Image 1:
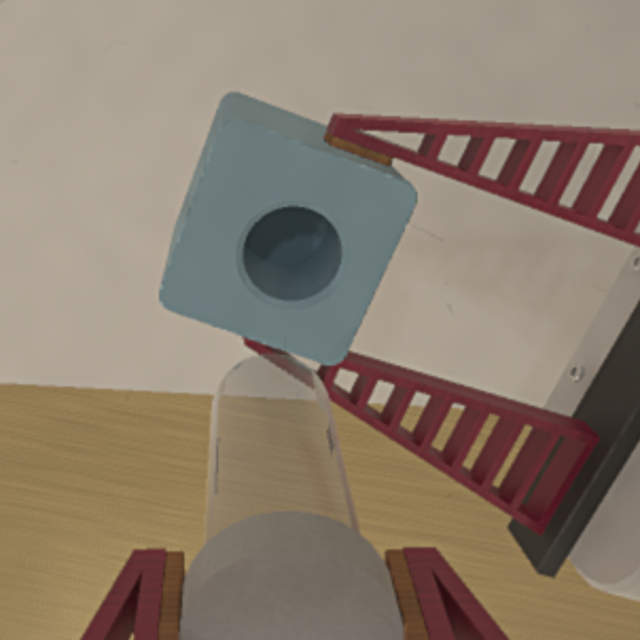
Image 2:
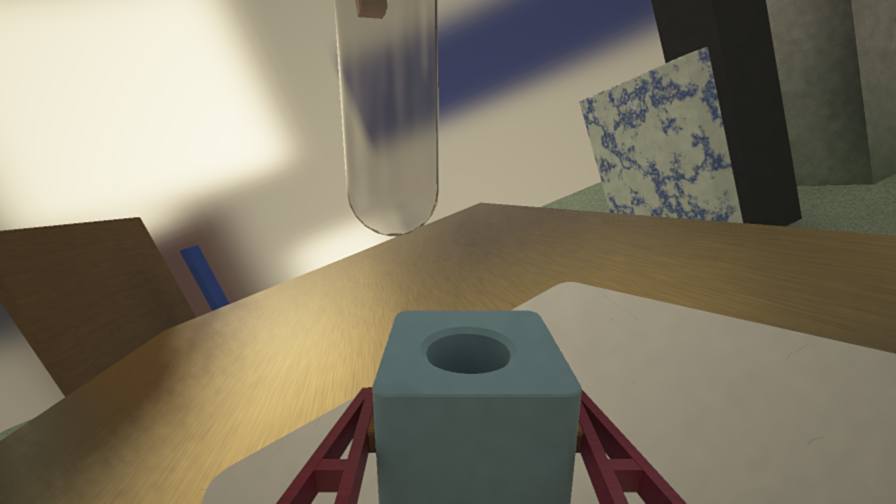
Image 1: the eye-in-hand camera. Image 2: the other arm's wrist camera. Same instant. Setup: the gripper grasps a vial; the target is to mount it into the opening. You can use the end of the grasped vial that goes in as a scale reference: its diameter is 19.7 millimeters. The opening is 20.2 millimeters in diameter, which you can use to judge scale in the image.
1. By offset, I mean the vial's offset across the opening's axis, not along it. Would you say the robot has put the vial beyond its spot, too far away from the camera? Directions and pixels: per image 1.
Yes

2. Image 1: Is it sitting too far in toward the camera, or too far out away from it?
Too far out away from it
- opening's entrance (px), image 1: (292, 256)
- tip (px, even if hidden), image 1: (268, 386)
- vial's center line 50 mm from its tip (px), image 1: (285, 576)
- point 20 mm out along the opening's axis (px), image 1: (301, 289)
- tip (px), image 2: (395, 234)
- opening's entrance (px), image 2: (468, 347)
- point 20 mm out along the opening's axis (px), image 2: (469, 267)
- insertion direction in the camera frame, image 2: [0.00, 0.97, 0.24]
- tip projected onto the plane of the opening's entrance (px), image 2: (399, 347)
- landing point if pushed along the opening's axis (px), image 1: (262, 327)

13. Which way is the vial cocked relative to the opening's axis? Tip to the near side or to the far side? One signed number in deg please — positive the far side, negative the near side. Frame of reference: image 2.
0
